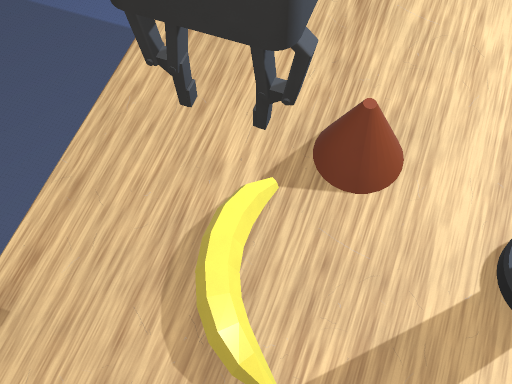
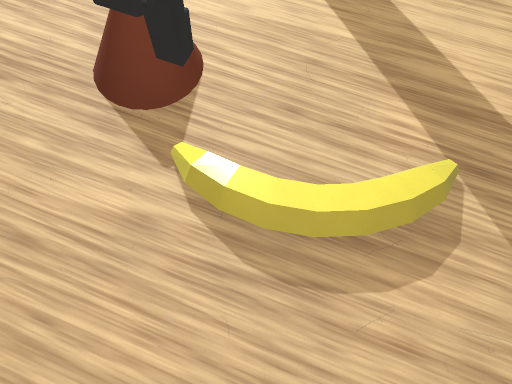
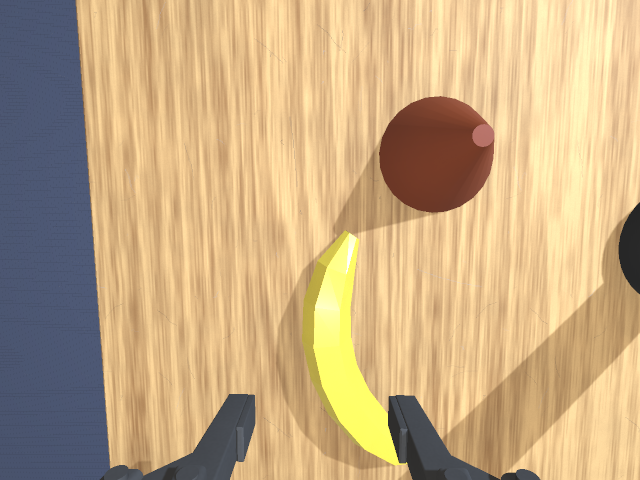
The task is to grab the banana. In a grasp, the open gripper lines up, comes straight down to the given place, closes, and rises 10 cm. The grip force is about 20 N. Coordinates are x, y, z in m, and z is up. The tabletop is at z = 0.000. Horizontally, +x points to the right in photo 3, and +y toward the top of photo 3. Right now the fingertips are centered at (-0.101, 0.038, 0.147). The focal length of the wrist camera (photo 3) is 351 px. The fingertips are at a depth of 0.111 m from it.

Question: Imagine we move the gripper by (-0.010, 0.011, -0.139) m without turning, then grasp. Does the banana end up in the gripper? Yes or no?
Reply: No

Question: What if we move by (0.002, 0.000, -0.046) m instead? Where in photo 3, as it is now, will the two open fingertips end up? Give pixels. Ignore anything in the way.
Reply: (280, 349) and (374, 350)
